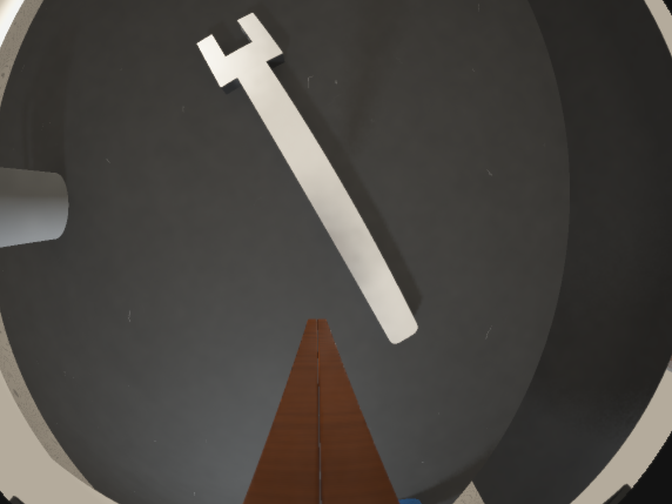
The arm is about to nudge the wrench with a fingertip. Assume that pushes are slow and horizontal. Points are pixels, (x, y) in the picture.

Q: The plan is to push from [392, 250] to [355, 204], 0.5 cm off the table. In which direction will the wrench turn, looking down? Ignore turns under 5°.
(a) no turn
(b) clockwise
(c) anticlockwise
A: a
